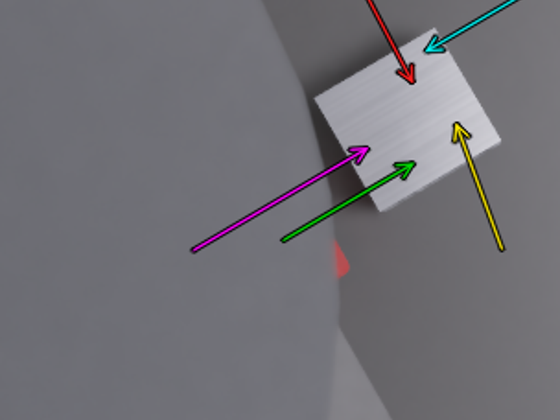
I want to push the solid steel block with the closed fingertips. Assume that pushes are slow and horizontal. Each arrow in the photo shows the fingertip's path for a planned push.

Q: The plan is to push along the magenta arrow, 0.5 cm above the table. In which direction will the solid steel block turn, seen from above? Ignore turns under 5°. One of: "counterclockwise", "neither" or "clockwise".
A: neither
